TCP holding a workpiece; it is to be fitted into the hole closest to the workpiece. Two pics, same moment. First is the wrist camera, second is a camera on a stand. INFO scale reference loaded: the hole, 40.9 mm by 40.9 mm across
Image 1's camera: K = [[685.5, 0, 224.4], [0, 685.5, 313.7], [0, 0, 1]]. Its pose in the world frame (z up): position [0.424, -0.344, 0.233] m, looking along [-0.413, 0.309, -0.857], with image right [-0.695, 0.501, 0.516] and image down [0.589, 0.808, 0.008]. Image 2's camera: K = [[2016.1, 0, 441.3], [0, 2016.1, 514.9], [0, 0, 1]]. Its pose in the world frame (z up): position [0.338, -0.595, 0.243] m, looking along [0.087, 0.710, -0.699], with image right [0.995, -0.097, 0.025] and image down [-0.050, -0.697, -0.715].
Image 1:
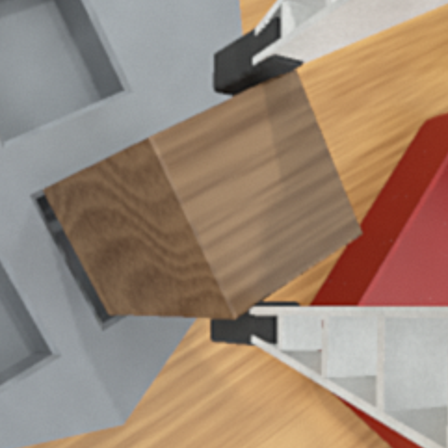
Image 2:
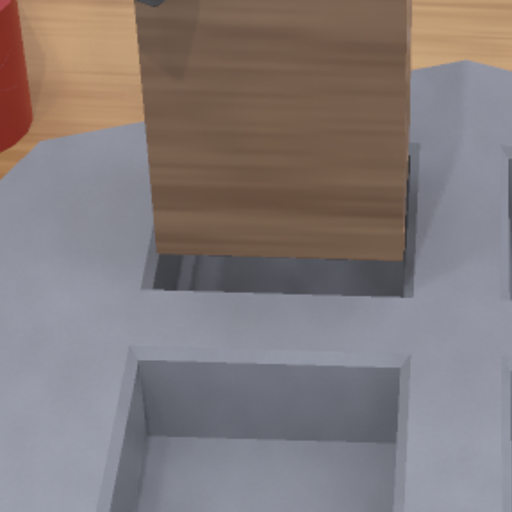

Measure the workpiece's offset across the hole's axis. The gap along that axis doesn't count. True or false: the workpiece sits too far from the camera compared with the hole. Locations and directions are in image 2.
False
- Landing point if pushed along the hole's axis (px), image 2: (289, 221)
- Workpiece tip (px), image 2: (288, 188)
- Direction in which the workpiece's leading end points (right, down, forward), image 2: [-0.03, 0.72, 0.69]
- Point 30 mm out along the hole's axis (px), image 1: (173, 220)
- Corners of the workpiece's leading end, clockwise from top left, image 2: (186, 121), (406, 128), (399, 261), (160, 254)
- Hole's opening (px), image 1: (128, 231)
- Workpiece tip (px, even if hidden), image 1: (132, 223)

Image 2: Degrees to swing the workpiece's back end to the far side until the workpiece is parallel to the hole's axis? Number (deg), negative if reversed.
0
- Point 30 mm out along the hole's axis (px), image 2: (281, 57)
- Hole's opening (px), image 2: (286, 212)
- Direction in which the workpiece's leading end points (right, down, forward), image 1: [-0.52, -0.01, 0.86]
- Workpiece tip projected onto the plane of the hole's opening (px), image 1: (123, 225)
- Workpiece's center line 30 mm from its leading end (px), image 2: (283, 28)

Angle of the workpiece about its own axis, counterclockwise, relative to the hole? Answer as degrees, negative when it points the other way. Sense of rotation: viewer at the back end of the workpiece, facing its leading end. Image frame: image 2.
0

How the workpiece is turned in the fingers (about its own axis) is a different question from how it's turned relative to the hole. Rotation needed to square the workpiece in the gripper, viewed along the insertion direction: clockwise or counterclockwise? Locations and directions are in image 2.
Clockwise
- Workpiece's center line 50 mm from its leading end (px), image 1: (219, 201)
